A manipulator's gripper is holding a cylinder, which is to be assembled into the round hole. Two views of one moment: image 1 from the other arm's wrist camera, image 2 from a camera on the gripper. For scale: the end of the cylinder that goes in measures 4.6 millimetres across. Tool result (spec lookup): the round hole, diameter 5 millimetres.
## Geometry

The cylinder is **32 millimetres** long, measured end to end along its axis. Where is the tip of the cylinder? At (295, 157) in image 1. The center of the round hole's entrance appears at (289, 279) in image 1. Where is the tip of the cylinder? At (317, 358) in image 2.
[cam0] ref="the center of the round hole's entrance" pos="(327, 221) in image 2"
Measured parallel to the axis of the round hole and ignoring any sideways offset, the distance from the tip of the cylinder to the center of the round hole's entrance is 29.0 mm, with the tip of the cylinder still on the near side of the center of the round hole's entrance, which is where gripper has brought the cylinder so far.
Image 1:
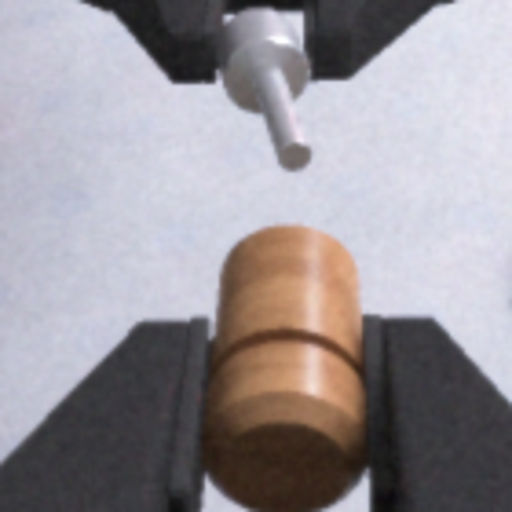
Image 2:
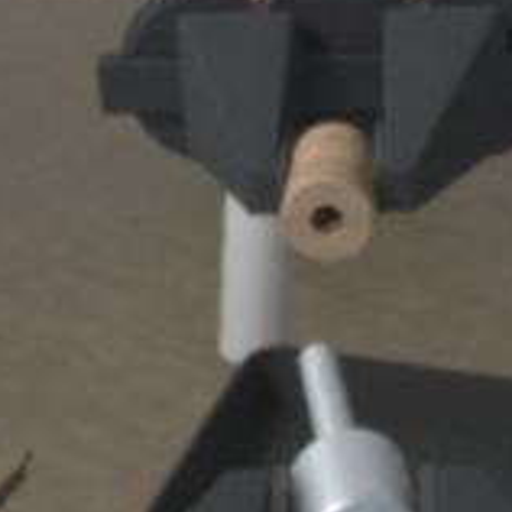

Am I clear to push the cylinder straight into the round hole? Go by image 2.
Not yet. Swing the cylinder's tail end 12.1° left, pivoting on its tip. Move the cylinder 0.7 mm left and 4.9 mm closer to the camera. Then guide it straight in.
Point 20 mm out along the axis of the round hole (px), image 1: (293, 165)
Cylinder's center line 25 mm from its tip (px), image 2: (351, 497)
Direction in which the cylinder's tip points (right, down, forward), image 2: [-0.20, -0.33, 0.92]
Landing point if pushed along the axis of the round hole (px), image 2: (329, 249)
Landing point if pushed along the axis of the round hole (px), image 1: (291, 317)
